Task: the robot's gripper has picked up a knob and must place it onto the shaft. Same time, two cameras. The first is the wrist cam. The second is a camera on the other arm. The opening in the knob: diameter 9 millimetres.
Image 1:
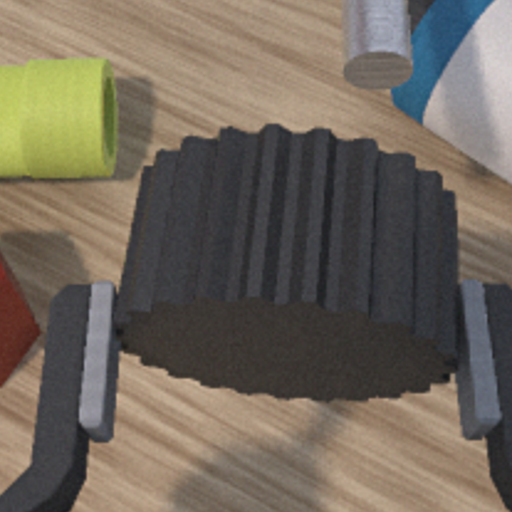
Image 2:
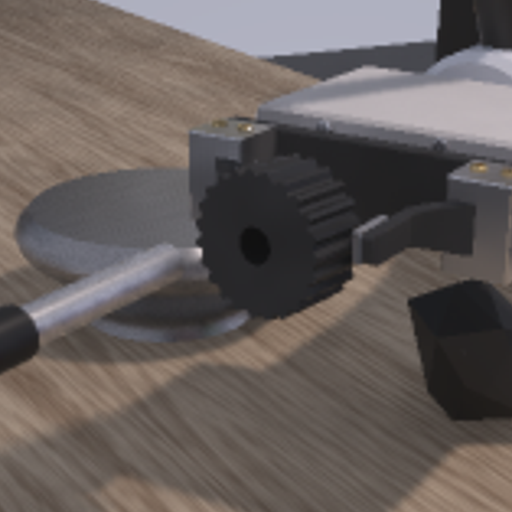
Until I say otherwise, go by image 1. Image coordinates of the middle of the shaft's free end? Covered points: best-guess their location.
(377, 71)

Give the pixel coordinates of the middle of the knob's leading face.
(296, 204)

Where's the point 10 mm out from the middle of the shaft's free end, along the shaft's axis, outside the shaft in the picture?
(381, 140)

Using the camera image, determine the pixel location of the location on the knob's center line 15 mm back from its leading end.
(284, 334)

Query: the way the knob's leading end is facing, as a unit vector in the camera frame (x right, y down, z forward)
[0.10, -0.85, 0.51]

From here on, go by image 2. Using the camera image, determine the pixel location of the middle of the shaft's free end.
(168, 262)

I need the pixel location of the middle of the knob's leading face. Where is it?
(254, 246)

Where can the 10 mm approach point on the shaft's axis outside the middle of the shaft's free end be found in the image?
(195, 249)

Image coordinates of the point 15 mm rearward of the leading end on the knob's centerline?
(294, 231)

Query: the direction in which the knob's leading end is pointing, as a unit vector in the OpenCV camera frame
[-0.58, 0.31, -0.75]

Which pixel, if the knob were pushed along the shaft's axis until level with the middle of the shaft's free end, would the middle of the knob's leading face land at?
(206, 270)

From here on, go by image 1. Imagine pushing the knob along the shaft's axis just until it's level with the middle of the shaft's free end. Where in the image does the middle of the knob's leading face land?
(297, 68)

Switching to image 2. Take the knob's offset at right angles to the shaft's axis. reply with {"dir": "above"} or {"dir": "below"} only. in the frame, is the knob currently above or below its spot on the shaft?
{"dir": "below"}

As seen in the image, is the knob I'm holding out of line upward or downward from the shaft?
downward

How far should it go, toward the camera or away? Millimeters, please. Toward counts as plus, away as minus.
-8.8 mm

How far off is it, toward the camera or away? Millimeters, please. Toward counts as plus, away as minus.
+8.8 mm

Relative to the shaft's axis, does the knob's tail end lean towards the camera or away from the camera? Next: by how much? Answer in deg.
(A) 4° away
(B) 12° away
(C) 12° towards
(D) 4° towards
D

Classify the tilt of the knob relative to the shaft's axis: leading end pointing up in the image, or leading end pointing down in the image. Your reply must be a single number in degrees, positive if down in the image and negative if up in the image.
-3
